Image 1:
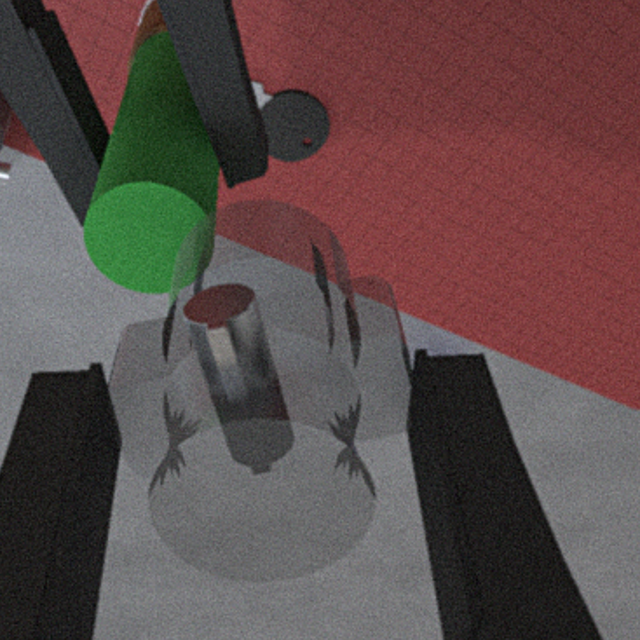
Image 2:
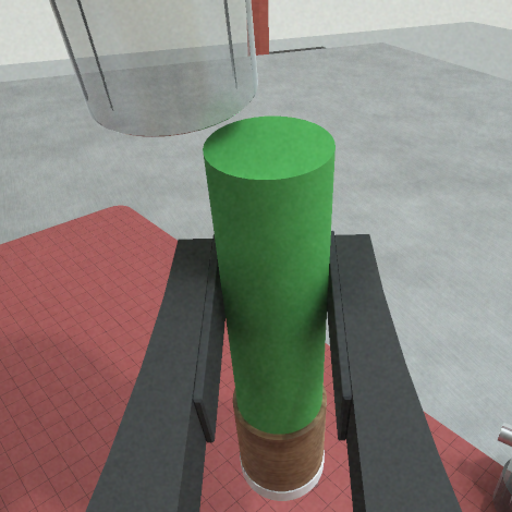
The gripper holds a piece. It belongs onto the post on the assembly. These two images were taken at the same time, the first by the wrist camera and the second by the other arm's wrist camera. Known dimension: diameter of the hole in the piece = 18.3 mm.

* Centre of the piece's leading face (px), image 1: [261, 280]
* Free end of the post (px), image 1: [149, 241]
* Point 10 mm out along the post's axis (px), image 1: [141, 282]
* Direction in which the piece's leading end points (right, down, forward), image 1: [-0.03, -0.59, 0.80]
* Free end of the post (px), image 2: [269, 144]
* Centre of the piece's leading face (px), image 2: [173, 91]
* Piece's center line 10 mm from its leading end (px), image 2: [158, 20]
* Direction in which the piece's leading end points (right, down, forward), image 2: [0.05, 0.70, 0.72]
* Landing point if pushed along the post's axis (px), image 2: [178, 120]
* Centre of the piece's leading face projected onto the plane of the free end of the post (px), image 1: [261, 262]
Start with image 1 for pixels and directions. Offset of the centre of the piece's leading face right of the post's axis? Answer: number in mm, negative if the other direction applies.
16.0
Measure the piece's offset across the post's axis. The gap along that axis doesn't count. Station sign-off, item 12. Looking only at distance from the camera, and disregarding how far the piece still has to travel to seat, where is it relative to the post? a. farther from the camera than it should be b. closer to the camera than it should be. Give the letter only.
a
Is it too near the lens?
No
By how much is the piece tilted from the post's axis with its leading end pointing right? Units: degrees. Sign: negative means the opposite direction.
1
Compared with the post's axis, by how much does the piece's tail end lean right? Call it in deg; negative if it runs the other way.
-1
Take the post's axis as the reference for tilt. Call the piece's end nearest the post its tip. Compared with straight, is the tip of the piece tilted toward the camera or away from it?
The tip is tilted 5° away from the camera.
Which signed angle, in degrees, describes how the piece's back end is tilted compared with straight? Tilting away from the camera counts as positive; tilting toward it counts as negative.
-5°
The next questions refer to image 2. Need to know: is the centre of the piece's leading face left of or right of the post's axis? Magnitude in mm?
Left, 12.5 mm
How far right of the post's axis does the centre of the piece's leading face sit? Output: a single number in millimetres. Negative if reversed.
-12.5
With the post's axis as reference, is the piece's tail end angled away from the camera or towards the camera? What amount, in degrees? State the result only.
Towards, 5°
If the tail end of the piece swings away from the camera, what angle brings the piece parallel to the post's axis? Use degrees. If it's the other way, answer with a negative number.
5
